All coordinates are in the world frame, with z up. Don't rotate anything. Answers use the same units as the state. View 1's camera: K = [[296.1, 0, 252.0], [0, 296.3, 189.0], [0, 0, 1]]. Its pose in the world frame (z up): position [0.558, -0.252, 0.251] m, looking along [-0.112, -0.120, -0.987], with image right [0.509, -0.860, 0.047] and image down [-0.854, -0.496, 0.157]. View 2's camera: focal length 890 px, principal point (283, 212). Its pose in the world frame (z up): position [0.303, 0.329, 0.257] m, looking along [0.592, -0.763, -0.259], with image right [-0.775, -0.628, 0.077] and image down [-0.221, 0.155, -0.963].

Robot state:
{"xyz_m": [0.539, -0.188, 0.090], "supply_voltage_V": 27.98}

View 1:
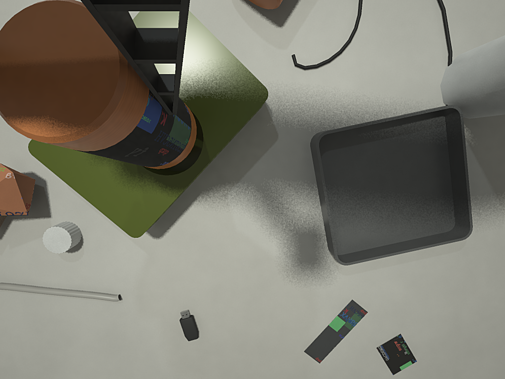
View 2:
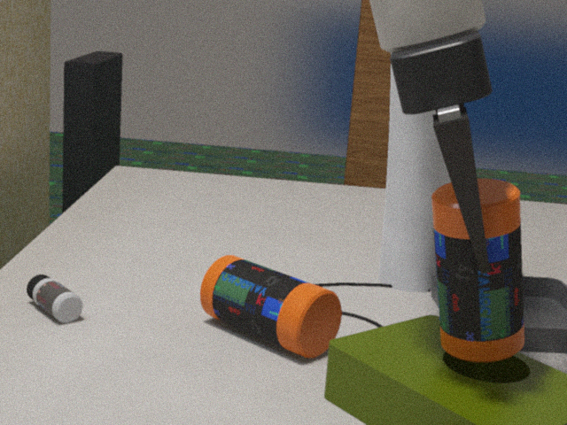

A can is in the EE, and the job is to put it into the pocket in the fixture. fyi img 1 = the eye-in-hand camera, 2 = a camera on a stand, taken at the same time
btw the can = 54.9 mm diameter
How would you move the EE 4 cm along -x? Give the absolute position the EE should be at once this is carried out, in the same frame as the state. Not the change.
[0.499, -0.188, 0.090]
